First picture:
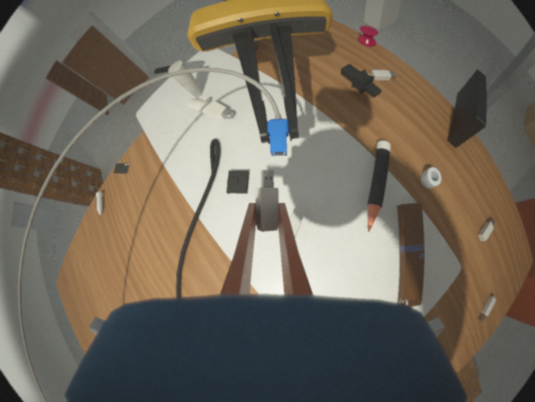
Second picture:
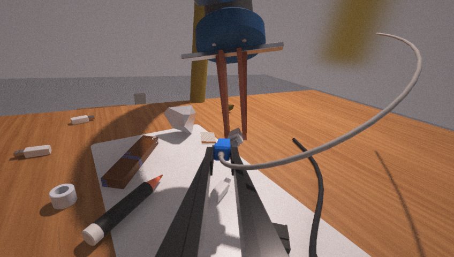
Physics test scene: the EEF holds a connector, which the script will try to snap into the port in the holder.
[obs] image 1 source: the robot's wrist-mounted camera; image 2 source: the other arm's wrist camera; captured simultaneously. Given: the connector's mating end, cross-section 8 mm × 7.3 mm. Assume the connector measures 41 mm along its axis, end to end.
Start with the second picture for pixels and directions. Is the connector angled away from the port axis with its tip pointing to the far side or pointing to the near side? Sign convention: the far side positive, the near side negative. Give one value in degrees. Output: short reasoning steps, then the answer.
Tip at (234, 144)
30 mm back along its center line: (235, 135)
If it were straight, that would be at (235, 134)
The difference has a component of 1.4 px to the far side
At about 0.82 px/mm, that's 1.4 / 0.82 = 1.7 mm
Its back end leans asin(1.7 / 30) = 3° that way, so its tip points to the near side
=> -3

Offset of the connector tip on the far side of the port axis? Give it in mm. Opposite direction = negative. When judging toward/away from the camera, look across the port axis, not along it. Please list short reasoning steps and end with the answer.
The second picture: tip at (234, 144), port at (224, 143)
The first picture: tip at (266, 170), port at (279, 153)
Let g be the gap along the axis, d the offset away from the second picture's camera, and s the offset to the right in the second picture
s ≈ 9.9 mm
In the second picture it looks 2.0 mm out along the axis: 0.39 g - 0.92 d + 0.06 s = 2.0
In the first picture it looks 11.4 mm out along the axis: 0.96 g + 0.27 d + 0.06 s = 11.4
Solving: g = 10.4 mm, d = 2.9 mm
=> 2.9

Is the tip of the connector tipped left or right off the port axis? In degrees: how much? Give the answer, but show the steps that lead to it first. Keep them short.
Tip at (234, 144)
30 mm back along its center line: (235, 135)
If it were straight, that would be at (235, 134)
The difference has a component of 0.3 px right
At about 0.87 px/mm, that's 0.3 / 0.87 = 0.3 mm
Its back end leans asin(0.3 / 30) = 1° that way, so its tip points left
=> Left, 1°
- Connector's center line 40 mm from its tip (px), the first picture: (267, 228)
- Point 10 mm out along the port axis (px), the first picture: (279, 168)
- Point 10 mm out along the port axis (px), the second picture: (225, 139)
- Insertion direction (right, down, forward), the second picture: [-0.11, 0.29, -0.95]
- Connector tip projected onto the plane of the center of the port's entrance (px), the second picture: (233, 148)
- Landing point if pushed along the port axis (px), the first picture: (266, 156)

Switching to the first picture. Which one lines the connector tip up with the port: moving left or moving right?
Right

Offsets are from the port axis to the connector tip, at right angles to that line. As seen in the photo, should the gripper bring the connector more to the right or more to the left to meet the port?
It should bring it more to the right.
